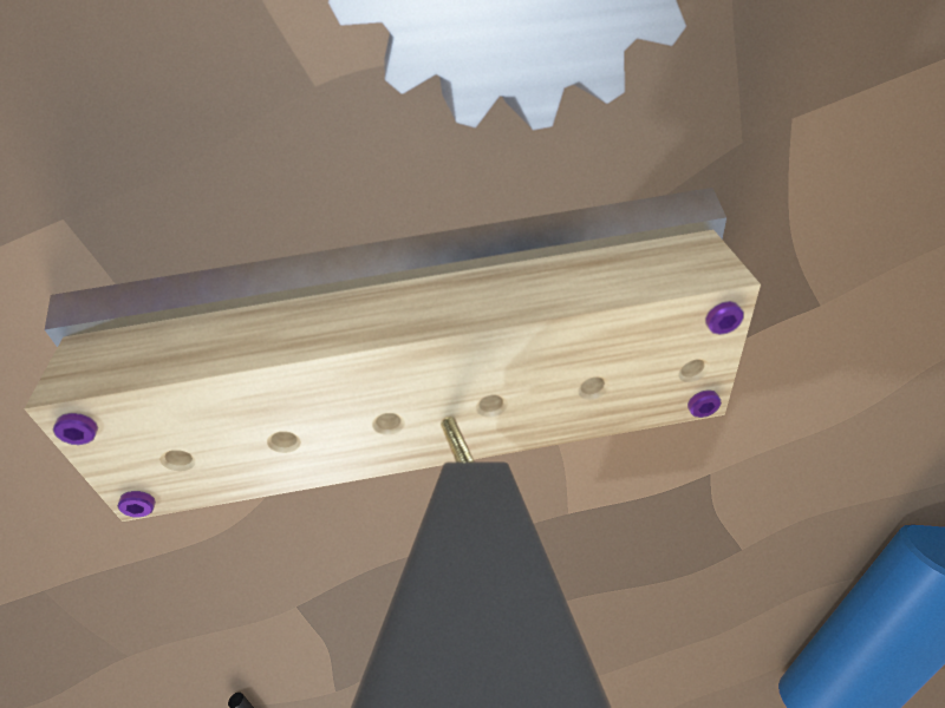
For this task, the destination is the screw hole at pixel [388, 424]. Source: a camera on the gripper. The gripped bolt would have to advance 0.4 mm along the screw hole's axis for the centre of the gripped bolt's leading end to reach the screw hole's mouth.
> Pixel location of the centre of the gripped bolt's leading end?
[447, 422]
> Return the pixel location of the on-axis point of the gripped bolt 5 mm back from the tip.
[456, 441]
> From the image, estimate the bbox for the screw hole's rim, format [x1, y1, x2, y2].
[375, 415, 401, 432]
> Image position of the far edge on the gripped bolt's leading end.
[448, 427]
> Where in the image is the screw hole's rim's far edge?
[389, 432]
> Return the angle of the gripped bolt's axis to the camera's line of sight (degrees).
49.0 degrees
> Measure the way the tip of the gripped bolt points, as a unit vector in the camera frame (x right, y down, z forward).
[-0.33, -0.62, 0.72]
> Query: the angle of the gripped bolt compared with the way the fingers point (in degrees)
20.8 degrees
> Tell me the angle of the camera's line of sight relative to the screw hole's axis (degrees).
47.8 degrees
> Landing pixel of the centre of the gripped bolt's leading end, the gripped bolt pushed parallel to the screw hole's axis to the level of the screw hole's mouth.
[447, 420]
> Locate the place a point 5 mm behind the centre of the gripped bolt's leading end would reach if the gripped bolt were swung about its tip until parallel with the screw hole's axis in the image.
[451, 442]
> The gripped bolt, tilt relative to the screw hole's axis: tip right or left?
Left
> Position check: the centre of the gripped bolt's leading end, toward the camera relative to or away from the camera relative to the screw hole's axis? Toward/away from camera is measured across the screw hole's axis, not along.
Away
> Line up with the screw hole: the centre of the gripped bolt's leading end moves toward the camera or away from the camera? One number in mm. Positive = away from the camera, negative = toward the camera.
-0.9
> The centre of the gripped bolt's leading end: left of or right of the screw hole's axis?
Right
